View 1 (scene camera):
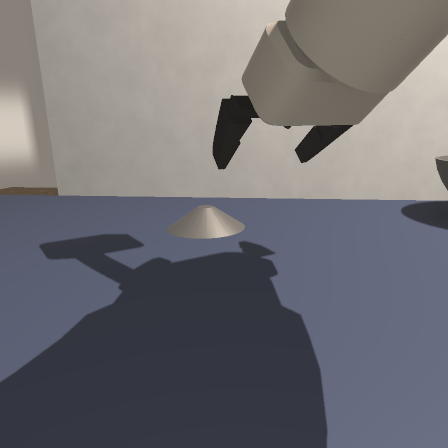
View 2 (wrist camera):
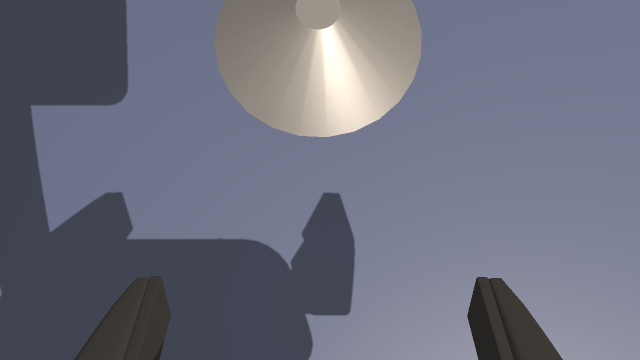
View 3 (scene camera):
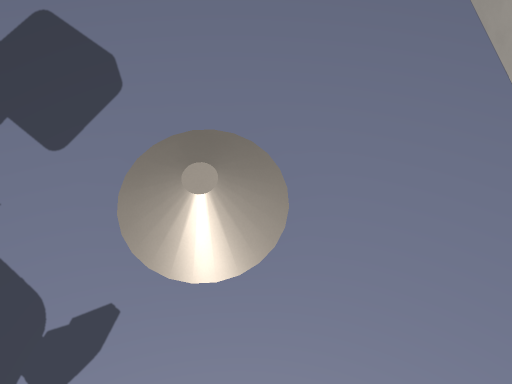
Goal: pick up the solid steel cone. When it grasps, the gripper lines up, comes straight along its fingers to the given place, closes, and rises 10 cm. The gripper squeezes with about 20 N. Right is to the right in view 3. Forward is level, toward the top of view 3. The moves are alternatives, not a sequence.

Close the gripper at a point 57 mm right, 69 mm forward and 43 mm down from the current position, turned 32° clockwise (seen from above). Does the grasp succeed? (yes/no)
no

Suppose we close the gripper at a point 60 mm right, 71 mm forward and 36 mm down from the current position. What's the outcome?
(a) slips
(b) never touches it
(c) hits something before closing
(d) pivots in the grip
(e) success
b
